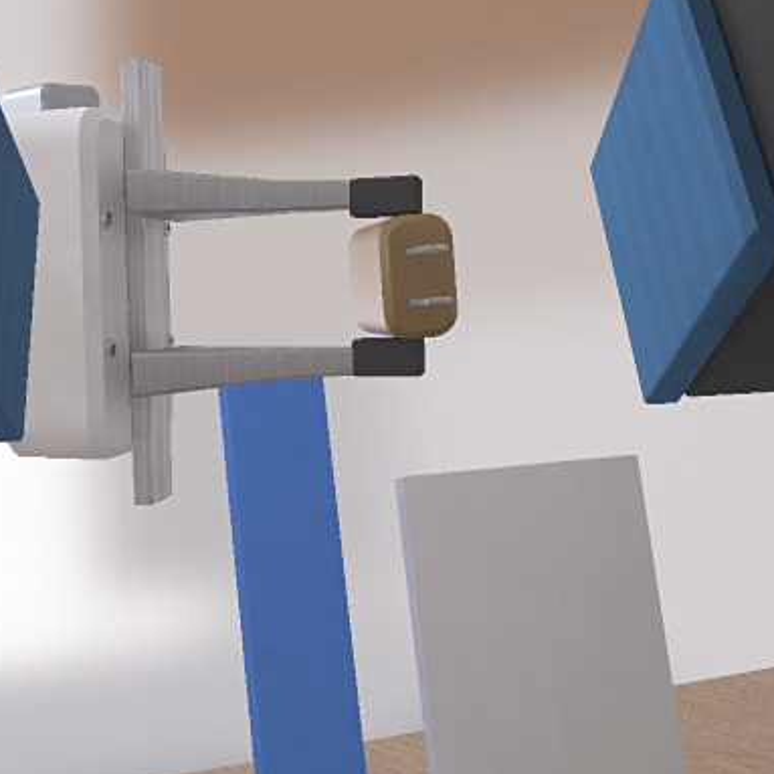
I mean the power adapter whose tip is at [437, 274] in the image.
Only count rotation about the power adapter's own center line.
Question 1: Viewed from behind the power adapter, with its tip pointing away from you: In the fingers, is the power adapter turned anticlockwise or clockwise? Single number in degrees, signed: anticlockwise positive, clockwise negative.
-3
